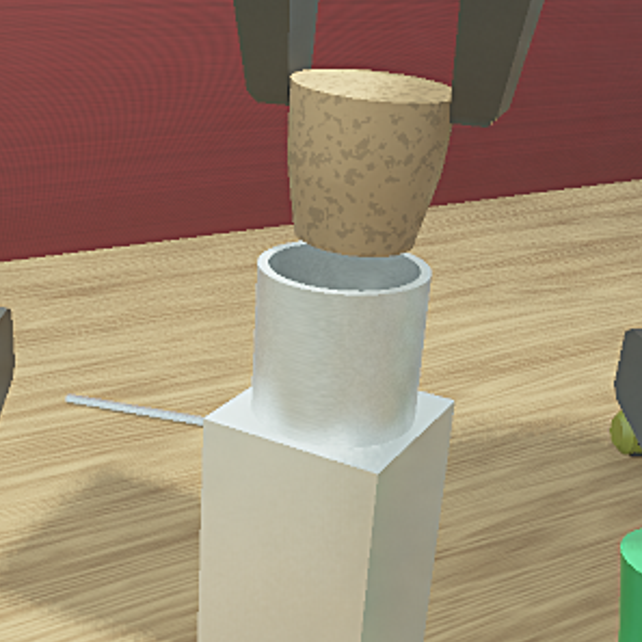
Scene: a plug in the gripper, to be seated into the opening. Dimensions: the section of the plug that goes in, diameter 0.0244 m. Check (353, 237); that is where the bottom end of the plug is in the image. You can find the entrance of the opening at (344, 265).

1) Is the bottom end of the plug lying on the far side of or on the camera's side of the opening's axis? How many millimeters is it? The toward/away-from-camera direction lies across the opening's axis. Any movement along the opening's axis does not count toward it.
0.5 mm to the camera's side

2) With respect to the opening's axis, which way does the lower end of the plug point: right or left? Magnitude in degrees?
3° left

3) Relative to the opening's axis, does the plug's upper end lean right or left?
right
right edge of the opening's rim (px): (421, 270)
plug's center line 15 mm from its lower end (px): (366, 145)
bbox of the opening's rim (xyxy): [268, 242, 421, 291]
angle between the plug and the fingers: 3°
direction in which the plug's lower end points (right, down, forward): [-0.08, 0.90, 0.42]
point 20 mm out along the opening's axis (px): (353, 144)
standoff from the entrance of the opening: 5.1 mm
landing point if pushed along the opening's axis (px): (351, 266)
